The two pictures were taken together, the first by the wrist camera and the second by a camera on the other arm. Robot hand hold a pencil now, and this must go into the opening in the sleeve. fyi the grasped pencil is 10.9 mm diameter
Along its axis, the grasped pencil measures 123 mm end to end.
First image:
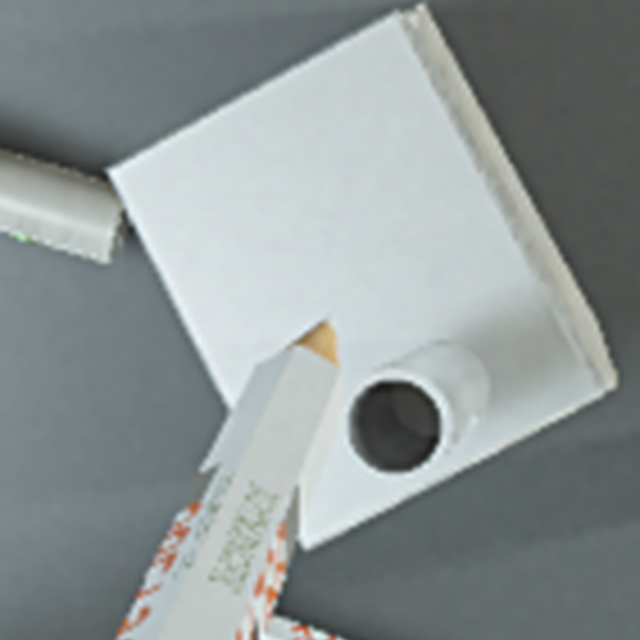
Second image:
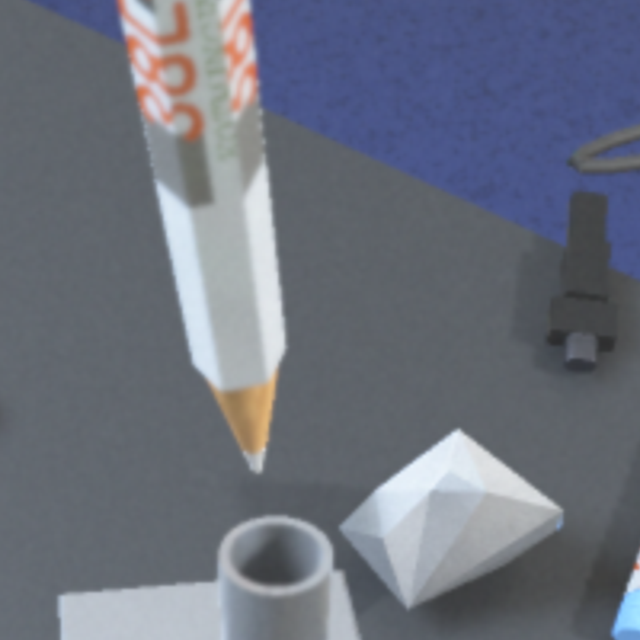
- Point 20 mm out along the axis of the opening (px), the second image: (279, 426)
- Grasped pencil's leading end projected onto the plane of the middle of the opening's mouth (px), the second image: (257, 477)
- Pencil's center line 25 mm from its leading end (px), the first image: (296, 396)
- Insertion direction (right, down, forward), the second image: [0.03, 0.69, 0.73]

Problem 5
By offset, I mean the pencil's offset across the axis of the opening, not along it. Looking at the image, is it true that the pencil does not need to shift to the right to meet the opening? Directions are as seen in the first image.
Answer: No
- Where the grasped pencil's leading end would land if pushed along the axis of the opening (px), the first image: (332, 318)
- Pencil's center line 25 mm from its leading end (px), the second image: (238, 346)
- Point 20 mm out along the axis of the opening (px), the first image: (370, 445)
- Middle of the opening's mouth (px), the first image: (394, 426)

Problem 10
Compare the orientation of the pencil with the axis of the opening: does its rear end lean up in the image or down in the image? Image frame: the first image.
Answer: Down

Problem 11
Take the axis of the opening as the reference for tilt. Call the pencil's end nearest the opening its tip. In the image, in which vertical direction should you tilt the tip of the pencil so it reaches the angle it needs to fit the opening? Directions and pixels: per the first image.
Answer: Down
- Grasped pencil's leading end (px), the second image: (257, 469)
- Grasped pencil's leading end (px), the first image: (331, 318)
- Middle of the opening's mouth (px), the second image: (275, 554)

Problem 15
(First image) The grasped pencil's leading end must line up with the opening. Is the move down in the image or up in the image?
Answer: Down
